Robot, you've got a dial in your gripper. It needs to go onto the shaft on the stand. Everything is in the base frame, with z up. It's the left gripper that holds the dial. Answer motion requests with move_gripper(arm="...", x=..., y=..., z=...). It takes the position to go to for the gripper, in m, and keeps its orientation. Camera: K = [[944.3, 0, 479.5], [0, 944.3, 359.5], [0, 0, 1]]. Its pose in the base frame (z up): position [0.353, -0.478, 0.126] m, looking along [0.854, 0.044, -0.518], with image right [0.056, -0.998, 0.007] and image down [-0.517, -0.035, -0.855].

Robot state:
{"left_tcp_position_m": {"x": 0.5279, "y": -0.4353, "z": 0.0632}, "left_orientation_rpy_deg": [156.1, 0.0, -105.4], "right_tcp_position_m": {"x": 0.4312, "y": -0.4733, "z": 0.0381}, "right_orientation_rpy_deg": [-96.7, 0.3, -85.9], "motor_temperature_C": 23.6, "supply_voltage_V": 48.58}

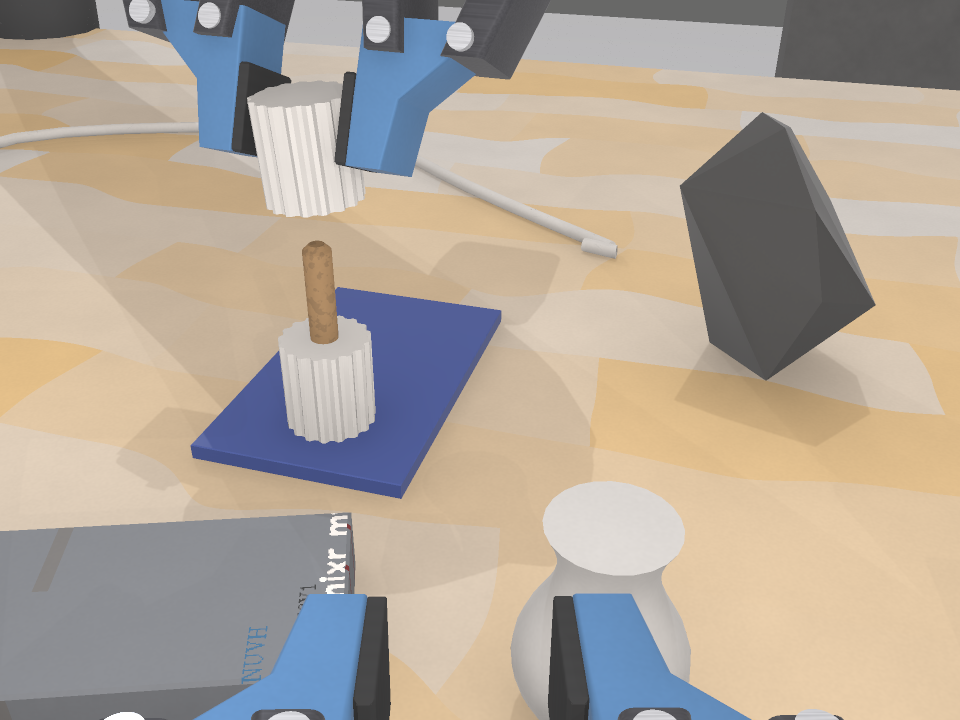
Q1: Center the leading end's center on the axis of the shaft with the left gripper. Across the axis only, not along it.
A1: move_gripper(arm="left", x=0.5264, y=-0.4348, z=0.0632)
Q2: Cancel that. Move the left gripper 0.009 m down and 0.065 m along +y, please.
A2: move_gripper(arm="left", x=0.5279, y=-0.3703, z=0.0542)
